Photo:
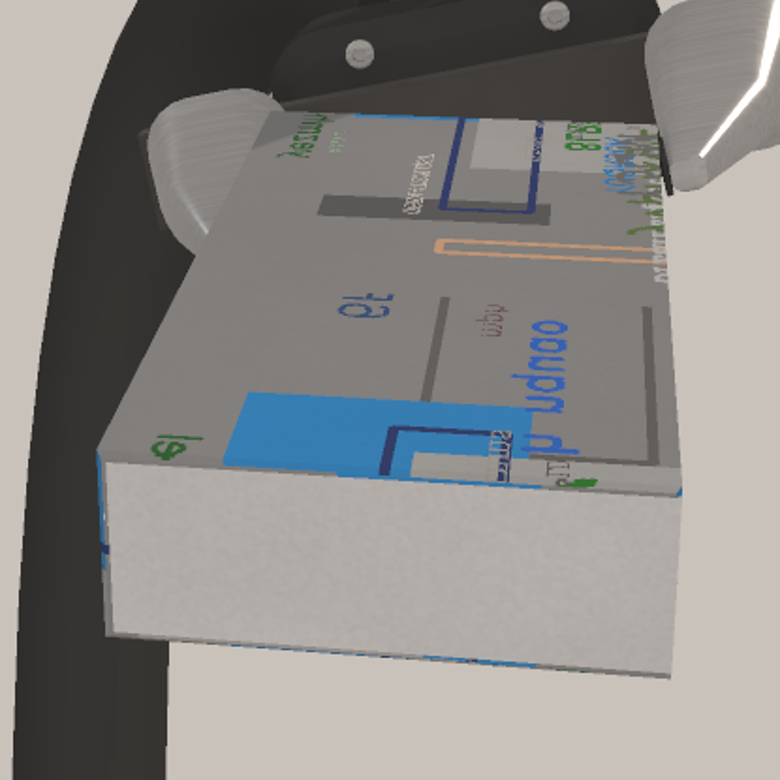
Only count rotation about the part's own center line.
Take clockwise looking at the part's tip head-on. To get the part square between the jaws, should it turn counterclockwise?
yes
